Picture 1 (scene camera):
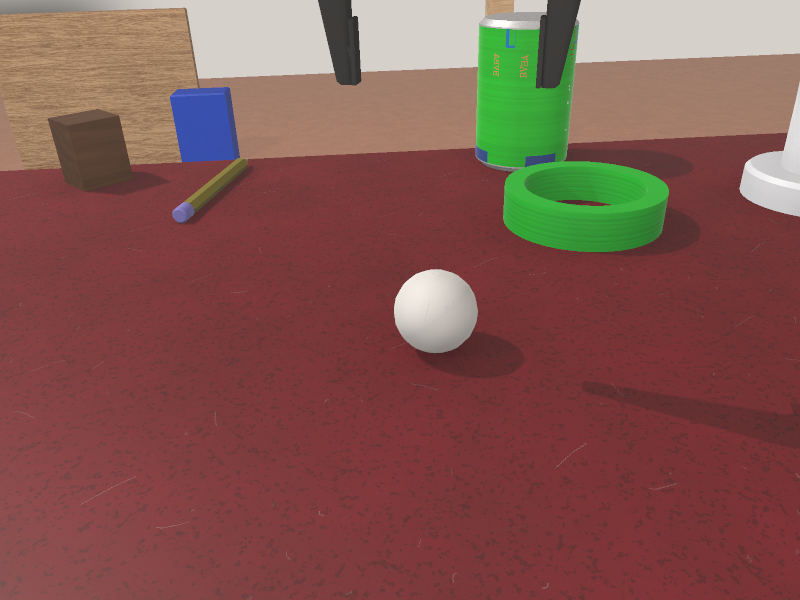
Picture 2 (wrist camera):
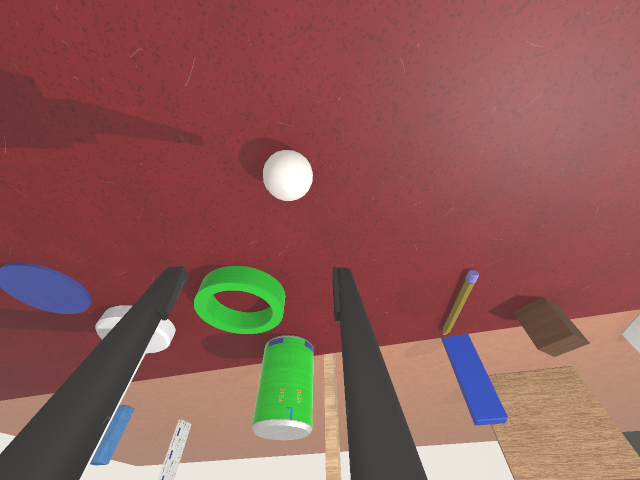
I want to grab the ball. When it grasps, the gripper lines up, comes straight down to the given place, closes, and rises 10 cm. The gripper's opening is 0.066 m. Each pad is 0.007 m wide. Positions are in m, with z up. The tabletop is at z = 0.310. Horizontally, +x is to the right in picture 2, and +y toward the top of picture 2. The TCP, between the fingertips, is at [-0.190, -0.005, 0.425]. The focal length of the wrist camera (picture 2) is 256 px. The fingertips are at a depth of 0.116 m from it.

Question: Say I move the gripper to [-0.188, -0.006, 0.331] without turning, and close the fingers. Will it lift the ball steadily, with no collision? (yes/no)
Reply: yes

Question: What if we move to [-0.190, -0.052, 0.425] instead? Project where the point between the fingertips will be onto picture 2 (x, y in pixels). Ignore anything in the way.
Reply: [272, 327]

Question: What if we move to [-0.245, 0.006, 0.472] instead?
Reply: [35, 365]

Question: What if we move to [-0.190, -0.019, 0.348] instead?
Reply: [281, 204]

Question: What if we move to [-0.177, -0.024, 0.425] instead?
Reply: [291, 296]

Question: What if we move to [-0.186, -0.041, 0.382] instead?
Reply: [285, 259]

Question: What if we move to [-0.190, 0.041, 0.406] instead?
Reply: [250, 155]

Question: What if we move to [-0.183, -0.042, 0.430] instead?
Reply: [282, 323]
